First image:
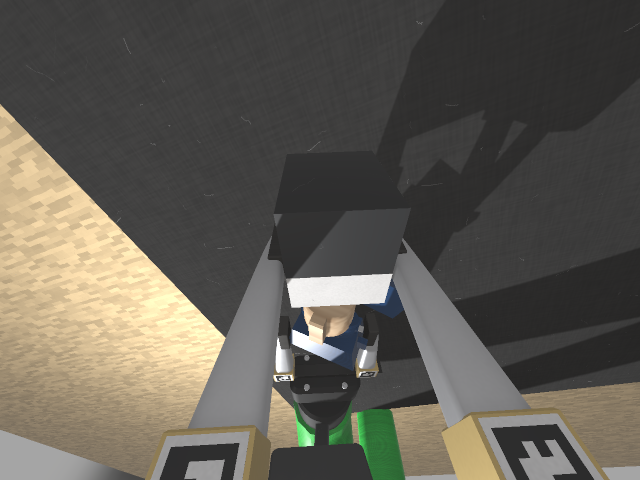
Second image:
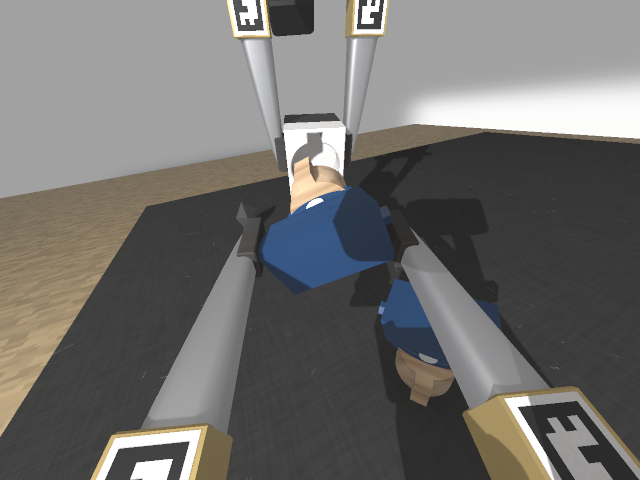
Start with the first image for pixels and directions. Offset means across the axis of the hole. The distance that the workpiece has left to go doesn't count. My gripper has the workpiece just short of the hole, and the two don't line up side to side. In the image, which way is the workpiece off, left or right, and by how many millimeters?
Left, 1.5 mm

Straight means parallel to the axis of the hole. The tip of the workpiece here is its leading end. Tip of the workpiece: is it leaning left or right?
Right.

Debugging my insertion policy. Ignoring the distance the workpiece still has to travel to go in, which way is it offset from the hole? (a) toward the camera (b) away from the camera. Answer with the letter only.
b
